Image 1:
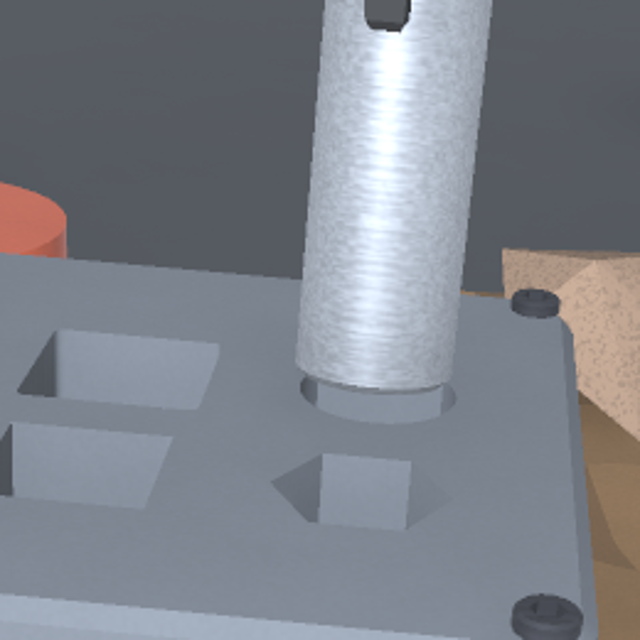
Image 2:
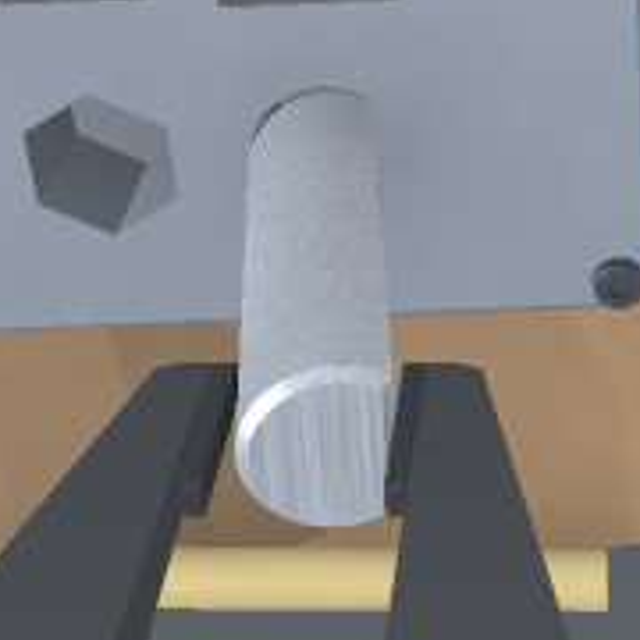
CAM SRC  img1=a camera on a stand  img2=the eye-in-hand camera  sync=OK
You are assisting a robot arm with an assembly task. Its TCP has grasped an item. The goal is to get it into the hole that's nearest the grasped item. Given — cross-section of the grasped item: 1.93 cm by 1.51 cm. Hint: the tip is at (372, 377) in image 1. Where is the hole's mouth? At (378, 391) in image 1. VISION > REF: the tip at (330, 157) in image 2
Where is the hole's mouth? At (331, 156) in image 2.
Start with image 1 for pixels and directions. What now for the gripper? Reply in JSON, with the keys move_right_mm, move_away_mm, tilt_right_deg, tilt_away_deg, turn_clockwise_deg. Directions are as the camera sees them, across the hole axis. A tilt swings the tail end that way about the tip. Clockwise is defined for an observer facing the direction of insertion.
{"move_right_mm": 0.8, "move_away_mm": -0.2, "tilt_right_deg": -1, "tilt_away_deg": -9, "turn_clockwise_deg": -3}
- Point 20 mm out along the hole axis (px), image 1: (390, 237)
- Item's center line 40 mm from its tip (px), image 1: (404, 46)
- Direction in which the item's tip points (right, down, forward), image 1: [-0.09, 0.94, 0.32]
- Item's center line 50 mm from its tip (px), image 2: (337, 418)
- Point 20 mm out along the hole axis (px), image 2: (307, 246)
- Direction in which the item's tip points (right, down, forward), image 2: [-0.16, -0.43, 0.89]
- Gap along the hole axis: 2 mm
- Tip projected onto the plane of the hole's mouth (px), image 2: (332, 150)
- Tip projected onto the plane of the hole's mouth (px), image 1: (371, 390)
